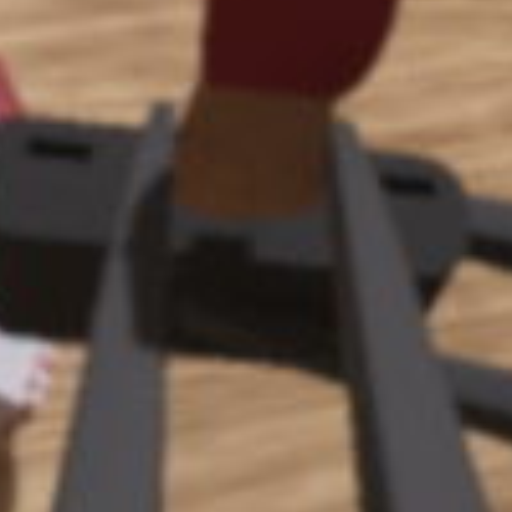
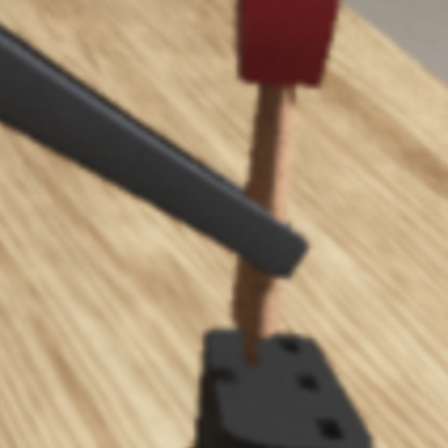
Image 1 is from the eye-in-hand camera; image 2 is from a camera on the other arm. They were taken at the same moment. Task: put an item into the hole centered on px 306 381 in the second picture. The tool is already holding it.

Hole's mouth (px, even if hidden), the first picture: (230, 167)
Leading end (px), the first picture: (230, 213)
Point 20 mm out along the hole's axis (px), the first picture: (247, 94)
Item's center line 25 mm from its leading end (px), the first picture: (256, 125)
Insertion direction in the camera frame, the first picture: [-0.01, 0.47, 0.88]
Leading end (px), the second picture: (249, 360)
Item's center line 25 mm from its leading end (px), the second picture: (266, 195)
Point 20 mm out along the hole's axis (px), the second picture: (322, 252)
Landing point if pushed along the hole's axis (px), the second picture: (248, 377)
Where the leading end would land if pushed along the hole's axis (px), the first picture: (228, 222)

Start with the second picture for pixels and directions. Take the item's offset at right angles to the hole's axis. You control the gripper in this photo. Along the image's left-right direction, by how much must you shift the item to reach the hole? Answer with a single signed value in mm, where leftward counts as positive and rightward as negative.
-9 mm

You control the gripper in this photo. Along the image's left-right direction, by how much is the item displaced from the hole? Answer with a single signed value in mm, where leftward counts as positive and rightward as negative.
+9 mm

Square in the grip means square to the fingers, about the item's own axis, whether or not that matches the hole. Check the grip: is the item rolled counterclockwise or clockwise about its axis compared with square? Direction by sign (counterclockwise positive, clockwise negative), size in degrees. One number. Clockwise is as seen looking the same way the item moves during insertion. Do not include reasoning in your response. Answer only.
0.0

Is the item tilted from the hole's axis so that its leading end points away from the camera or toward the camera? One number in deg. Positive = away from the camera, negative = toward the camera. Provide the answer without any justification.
0.8

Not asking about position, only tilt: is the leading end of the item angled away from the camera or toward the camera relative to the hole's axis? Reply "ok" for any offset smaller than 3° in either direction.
ok

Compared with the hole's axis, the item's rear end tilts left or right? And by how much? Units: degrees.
Left, 0.6°

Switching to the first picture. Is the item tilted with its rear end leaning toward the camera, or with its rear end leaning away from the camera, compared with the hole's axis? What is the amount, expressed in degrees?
Toward, 0.5°
